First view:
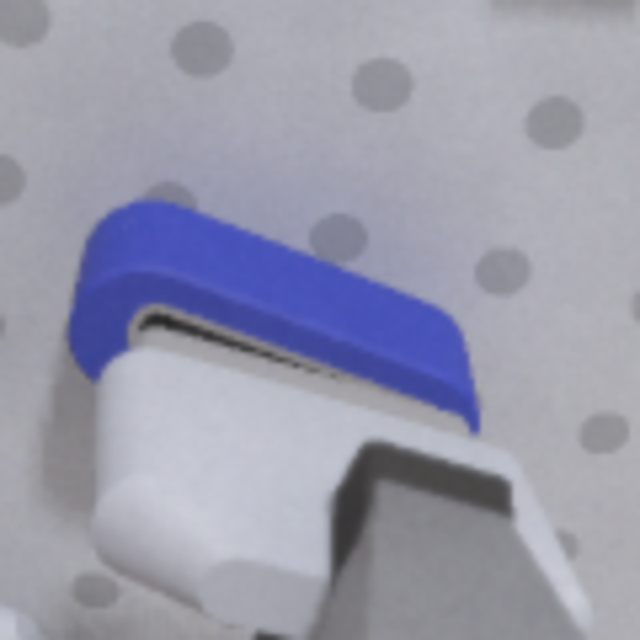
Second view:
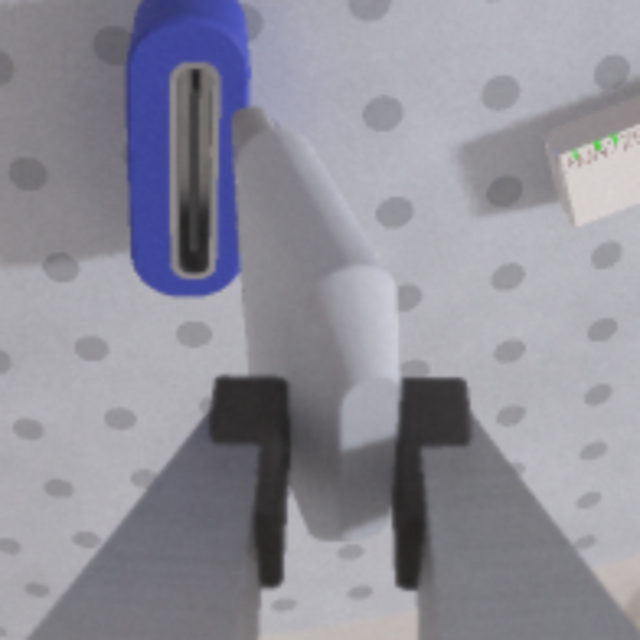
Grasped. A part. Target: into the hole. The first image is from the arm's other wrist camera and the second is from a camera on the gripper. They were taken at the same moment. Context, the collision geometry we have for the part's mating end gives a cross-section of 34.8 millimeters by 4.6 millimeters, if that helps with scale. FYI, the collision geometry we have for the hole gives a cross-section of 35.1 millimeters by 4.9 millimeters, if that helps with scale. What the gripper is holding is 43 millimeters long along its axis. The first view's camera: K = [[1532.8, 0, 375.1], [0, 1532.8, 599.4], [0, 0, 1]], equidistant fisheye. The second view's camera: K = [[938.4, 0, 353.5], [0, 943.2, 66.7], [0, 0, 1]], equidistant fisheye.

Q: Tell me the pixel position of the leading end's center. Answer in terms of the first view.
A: [303, 391]
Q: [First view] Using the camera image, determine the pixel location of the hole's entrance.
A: [289, 380]
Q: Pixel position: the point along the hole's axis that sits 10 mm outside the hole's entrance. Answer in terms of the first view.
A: [290, 434]
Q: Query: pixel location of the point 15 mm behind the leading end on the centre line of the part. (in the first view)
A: [320, 458]
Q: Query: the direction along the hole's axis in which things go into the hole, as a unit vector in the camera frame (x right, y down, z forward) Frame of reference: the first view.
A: [-0.06, -0.67, 0.74]
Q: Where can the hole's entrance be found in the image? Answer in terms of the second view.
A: [193, 178]
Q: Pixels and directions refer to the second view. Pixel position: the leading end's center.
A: [253, 222]
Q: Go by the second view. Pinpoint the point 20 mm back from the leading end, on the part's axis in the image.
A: [298, 320]
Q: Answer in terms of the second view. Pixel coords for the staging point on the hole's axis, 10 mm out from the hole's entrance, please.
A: [193, 218]
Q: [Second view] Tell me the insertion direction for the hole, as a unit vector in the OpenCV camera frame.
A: [-0.14, -0.44, 0.89]
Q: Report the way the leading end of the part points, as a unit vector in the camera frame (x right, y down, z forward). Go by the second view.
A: [-0.34, -0.43, 0.84]
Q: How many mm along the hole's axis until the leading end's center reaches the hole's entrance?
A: 14 mm
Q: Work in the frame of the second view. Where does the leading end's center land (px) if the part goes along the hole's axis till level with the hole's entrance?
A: [249, 165]
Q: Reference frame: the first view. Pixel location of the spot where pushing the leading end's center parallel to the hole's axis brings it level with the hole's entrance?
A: [301, 316]
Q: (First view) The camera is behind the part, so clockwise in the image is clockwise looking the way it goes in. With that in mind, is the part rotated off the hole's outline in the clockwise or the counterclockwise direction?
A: It's rotated off in the counterclockwise direction.
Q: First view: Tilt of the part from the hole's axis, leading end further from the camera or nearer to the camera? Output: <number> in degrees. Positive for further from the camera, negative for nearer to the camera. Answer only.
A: 10.8
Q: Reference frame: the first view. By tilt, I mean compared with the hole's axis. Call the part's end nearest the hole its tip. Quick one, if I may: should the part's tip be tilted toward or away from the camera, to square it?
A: Toward
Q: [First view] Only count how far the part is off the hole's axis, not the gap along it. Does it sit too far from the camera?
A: No.
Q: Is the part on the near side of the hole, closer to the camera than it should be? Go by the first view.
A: Yes
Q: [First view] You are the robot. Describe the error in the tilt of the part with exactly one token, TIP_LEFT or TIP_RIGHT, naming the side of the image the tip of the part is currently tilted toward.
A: TIP_LEFT
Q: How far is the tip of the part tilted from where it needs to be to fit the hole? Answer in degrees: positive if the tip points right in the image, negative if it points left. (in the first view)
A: -4.9°
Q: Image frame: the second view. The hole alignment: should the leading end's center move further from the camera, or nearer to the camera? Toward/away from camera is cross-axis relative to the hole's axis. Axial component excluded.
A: further
